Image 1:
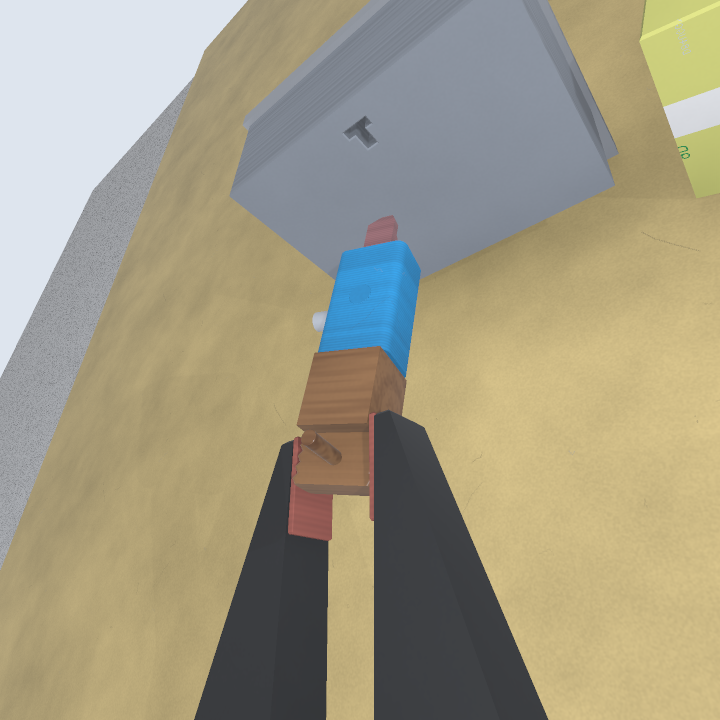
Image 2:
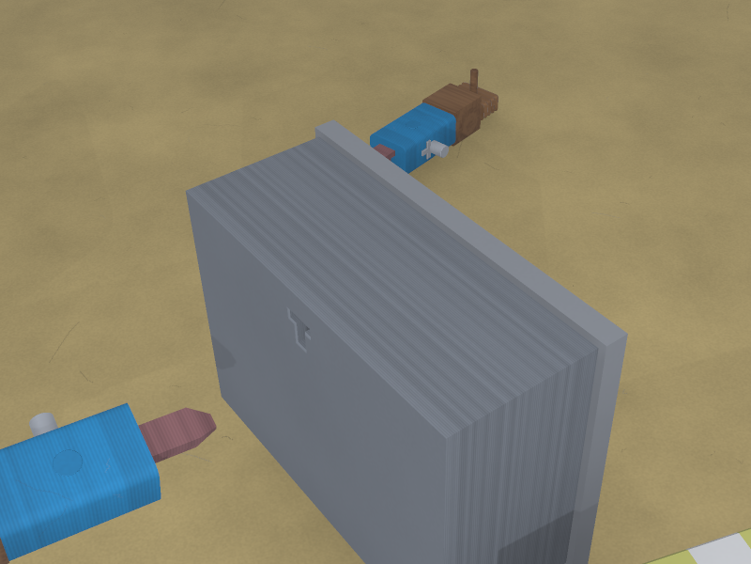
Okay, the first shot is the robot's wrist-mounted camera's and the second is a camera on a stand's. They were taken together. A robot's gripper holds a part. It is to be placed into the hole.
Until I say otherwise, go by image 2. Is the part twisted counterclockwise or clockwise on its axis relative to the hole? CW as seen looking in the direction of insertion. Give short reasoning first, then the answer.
Across its tip, its midline runs from (210,417) to (216,430)
Matched to the hole, that would run from (210,419) to (216,429)
So it's rolled about 15° clockwise
=> Clockwise
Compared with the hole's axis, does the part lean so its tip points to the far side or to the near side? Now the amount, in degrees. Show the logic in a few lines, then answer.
Tip at (213,424)
30 mm back along its center line: (60,483)
If it were straight, that would be at (67,499)
The difference has a component of 1.1 px to the far side
At about 0.66 px/mm, that's 1.1 / 0.66 = 1.7 mm
Its tail end leans asin(1.7 / 30) = 3° that way, so its tip points to the near side
=> Near side, 3°
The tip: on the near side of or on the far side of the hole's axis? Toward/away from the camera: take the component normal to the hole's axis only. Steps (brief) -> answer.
Image 2: tip at (213,424), hole at (299,333)
Image 1: tip at (389,220), hole at (363,136)
Let g be the gap along the axis, d the offset away from image 2's camera, and s the offset downward in image 2
s ≈ 8.1 mm
In image 2 it looks 22.6 mm out along the axis: 0.93 g + 0.36 d - 0.01 s = 22.6
In image 1 it looks 18.6 mm out along the axis: 0.56 g + 0.83 d - 0.03 s = 18.6
Solving: g = 21.1 mm, d = 8.5 mm
=> Far side
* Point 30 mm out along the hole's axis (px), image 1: (356,216)
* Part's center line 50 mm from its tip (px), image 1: (355,399)
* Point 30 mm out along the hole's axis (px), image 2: (161,402)
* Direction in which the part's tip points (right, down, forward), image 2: [0.87, -0.31, 0.39]
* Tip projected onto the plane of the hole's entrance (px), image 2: (304,376)
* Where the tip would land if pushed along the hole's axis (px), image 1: (391,166)
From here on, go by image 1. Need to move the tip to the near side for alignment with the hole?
Yes
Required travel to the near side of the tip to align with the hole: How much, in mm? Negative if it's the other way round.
8.7
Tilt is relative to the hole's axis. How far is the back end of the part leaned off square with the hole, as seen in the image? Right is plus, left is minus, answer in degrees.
-6°
